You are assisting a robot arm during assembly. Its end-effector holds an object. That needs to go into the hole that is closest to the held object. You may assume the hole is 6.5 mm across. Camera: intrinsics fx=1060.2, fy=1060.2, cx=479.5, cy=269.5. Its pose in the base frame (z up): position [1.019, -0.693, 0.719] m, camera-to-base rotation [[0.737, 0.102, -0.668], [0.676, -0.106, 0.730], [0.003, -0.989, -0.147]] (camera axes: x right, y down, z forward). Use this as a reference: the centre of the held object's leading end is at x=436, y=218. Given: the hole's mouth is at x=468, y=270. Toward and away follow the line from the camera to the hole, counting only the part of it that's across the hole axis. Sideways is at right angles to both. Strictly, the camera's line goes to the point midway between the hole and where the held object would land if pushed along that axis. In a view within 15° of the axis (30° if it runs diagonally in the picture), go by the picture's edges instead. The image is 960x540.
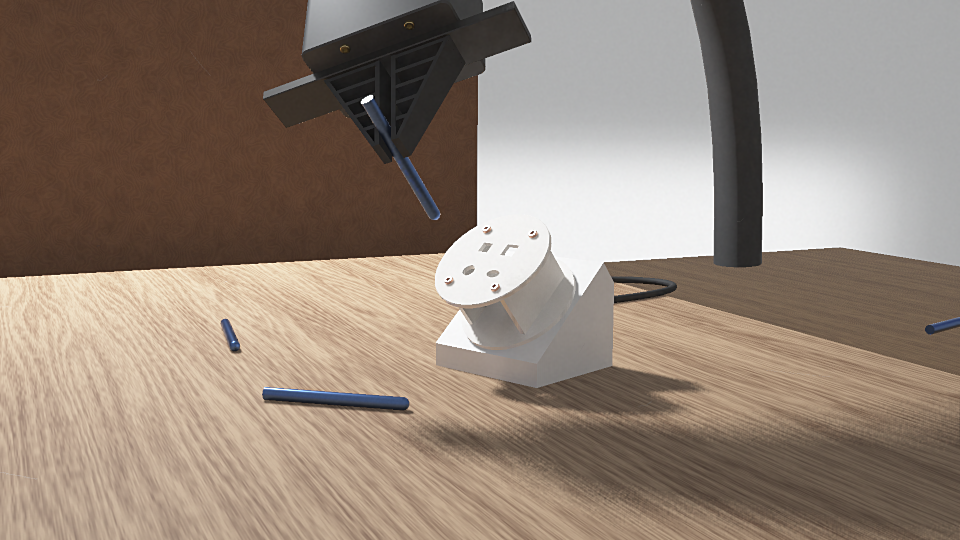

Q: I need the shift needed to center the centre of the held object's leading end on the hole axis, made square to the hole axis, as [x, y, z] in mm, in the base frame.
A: [0.2, -0.4, -0.3]

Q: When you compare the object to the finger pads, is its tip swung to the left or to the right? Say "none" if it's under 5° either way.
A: none

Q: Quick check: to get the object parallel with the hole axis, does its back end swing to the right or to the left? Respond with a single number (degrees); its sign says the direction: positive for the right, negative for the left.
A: -1.7

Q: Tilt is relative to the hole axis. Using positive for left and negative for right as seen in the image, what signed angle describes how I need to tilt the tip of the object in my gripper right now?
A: -1.7°

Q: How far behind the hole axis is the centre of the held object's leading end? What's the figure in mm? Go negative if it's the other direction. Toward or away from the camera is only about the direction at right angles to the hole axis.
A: 0.5

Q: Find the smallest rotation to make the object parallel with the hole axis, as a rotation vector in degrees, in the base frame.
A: [3, 2, 1]

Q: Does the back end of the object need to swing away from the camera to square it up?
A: No

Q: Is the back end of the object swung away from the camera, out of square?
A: Yes

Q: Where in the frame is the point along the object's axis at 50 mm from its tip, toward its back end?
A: x=387, y=134

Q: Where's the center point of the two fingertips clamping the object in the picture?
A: x=391, y=151

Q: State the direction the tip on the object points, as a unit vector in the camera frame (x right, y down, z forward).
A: [0.42, 0.74, 0.53]

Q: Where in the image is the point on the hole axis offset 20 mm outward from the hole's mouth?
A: x=450, y=241

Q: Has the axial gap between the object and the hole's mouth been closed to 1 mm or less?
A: No

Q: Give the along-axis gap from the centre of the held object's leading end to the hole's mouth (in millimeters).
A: 35.0 mm

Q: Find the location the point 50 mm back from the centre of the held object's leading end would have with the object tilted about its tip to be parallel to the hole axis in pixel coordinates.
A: x=386, y=138

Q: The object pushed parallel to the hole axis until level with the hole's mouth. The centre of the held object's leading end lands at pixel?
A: x=468, y=269
